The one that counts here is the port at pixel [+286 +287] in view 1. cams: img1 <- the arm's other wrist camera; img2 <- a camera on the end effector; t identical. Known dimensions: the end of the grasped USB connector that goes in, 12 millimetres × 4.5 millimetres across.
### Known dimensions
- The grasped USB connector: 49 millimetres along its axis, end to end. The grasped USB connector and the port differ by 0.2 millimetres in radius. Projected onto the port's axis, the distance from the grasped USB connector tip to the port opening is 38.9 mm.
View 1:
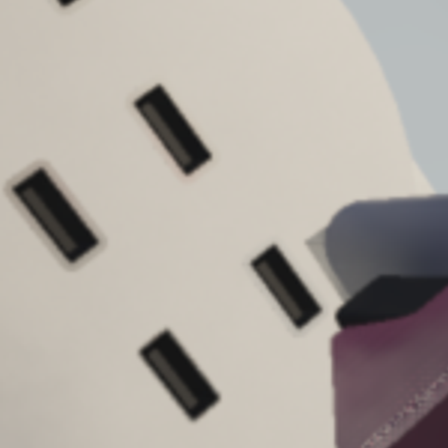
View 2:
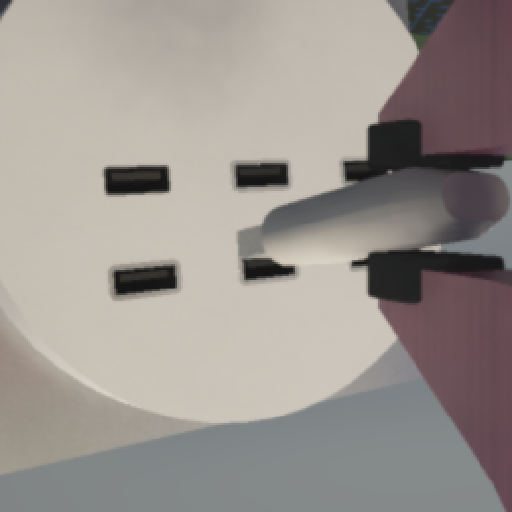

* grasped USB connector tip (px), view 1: (347, 274)
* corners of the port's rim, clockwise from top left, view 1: (248, 262), (274, 241), (323, 310), (298, 331)
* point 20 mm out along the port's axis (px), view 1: (345, 291)
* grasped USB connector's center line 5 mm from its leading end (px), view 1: (362, 276)
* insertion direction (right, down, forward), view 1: [-0.50, -0.01, 0.87]
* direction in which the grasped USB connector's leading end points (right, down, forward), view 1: [-0.41, -0.02, 0.91]
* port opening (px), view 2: (146, 279)
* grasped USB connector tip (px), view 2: (270, 244)
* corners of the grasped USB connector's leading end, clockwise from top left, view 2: (236, 230), (300, 229), (302, 256), (238, 259)
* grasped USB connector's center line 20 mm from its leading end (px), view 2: (339, 228)
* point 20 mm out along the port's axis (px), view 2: (186, 279)
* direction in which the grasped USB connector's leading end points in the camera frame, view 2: [-0.62, 0.15, 0.77]
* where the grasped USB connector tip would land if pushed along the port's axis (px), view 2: (178, 250)
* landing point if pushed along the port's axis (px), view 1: (230, 269)
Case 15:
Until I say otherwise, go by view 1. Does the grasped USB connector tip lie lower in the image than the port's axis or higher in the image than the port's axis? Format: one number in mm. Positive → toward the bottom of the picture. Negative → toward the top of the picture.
-2
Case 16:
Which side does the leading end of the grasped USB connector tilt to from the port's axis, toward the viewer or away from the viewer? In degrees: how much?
5.2° away
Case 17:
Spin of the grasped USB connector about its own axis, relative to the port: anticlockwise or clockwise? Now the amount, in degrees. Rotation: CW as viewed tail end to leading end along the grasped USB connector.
3.2° clockwise
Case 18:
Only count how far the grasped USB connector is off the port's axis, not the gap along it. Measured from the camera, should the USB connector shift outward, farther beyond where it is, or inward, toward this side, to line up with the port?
Outward
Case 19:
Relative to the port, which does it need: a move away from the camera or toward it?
away
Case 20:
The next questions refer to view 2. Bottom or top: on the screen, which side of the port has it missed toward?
top
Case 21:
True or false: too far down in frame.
False
